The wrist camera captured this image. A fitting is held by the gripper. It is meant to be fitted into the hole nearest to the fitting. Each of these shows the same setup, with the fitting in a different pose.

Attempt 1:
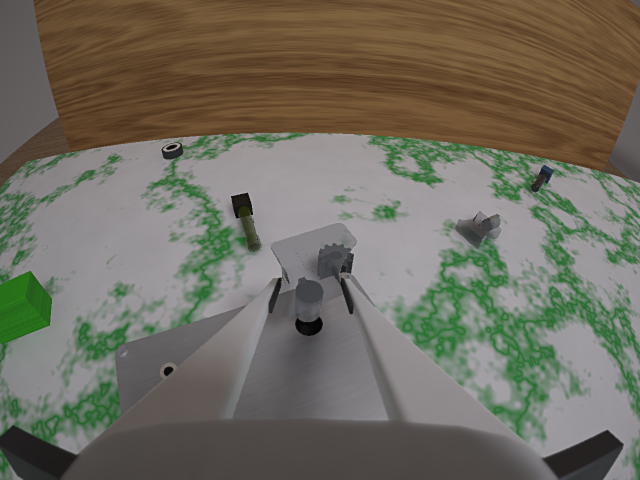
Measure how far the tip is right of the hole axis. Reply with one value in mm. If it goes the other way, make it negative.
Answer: -0.9
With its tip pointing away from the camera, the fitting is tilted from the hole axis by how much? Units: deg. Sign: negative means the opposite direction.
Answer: 2.5
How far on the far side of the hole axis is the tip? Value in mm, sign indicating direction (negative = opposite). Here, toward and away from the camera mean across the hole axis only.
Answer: 2.2
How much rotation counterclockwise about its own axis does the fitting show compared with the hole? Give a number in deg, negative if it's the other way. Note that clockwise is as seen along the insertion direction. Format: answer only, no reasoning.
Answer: 3.2

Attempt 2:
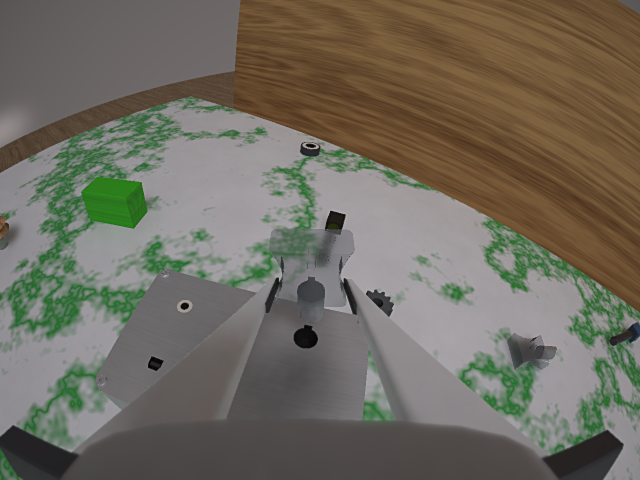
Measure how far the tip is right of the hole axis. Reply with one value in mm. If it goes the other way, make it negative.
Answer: 0.0
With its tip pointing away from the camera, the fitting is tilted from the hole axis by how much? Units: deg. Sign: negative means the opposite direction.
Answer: 3.2
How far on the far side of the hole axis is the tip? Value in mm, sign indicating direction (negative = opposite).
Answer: -3.1
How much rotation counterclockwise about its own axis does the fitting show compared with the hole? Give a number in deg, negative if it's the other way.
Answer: 10.0

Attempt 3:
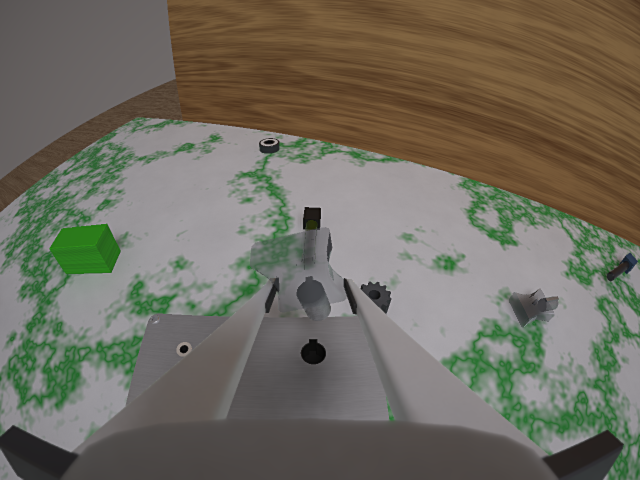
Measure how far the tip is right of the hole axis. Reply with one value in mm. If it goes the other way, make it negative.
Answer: 2.1
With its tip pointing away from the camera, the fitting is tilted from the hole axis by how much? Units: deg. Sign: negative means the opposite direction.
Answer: 5.2
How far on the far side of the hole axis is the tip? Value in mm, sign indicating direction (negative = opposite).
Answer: 9.5
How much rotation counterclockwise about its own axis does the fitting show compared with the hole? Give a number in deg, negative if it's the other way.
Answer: 2.1

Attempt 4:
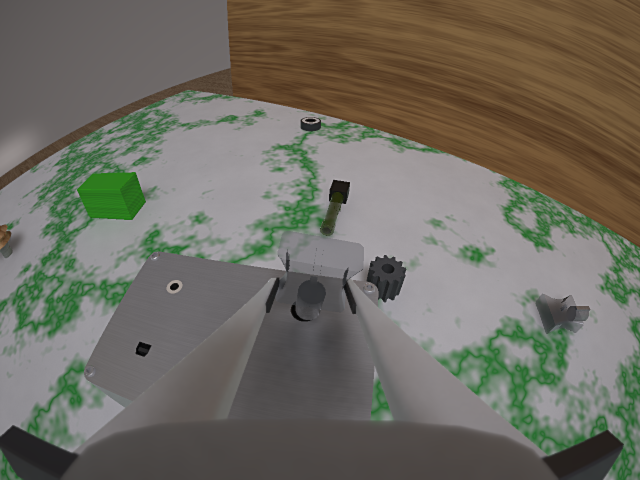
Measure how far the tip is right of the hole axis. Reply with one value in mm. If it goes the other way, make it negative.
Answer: 1.7
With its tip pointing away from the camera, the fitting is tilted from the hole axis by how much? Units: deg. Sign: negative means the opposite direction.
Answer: 8.0
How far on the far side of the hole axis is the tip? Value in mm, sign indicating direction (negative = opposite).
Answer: -1.4
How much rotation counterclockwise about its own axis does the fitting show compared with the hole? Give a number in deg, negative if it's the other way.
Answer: 3.2

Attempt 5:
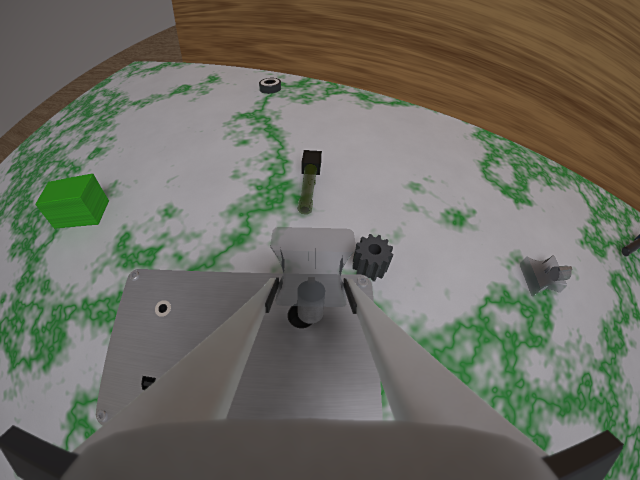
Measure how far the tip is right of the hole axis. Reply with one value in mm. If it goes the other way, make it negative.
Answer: 4.7
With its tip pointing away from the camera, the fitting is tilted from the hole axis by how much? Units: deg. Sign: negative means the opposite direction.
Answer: -11.8
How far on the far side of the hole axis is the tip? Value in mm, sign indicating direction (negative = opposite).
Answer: -0.4
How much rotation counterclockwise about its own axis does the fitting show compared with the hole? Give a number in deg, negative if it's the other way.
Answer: 0.0

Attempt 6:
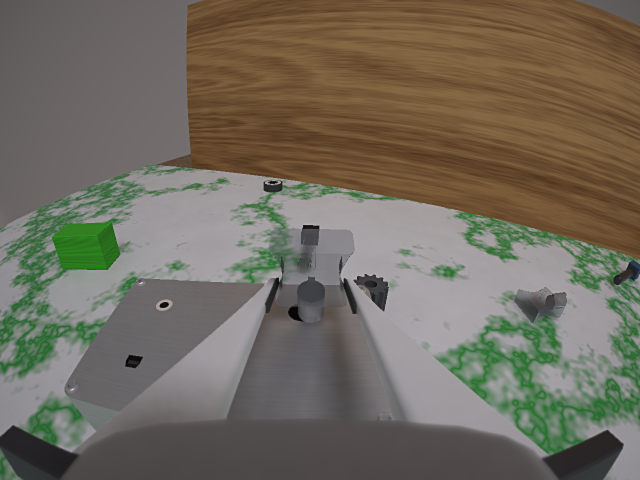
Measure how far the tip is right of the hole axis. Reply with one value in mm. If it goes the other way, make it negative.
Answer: 4.6
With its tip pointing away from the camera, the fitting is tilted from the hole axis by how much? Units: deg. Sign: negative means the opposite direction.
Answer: 15.9
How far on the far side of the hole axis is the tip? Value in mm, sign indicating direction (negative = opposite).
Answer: -3.4
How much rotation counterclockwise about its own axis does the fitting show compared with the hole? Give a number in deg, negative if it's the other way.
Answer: 0.0

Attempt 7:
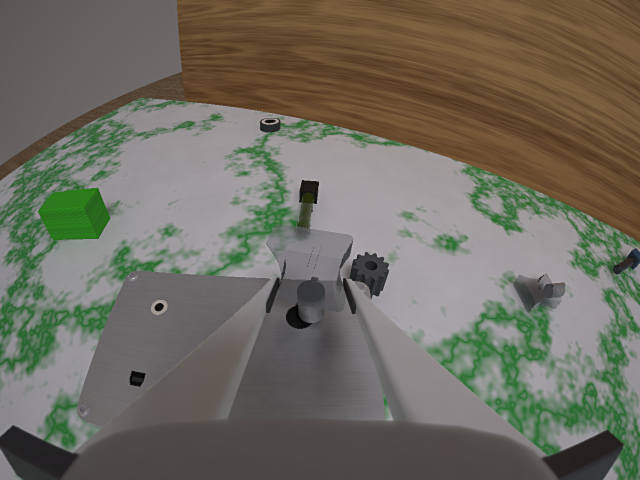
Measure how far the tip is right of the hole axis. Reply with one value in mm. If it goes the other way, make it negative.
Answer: 5.9
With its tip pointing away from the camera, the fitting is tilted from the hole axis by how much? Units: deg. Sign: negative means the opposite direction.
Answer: 0.1
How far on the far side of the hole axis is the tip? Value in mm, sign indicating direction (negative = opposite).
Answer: 1.2
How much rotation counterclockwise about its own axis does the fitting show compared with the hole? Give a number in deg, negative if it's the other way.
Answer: -12.8

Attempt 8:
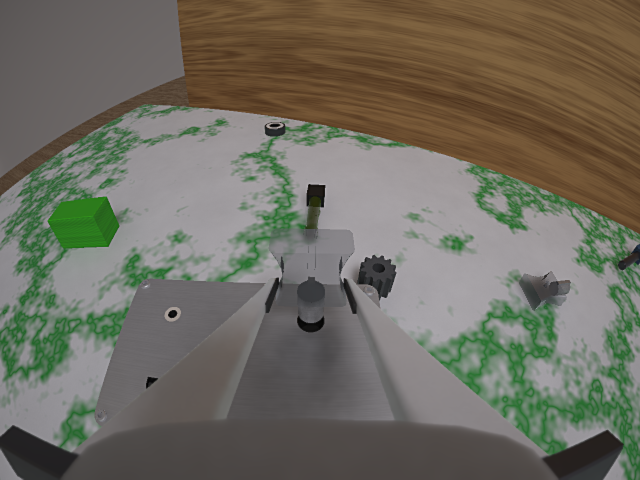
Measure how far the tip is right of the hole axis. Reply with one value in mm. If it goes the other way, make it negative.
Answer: 0.0
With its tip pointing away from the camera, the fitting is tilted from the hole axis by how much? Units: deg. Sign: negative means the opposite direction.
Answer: 0.0
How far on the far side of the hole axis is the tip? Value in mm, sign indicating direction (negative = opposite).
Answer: 0.0
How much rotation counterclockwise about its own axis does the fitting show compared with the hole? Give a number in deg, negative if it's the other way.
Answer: 0.0
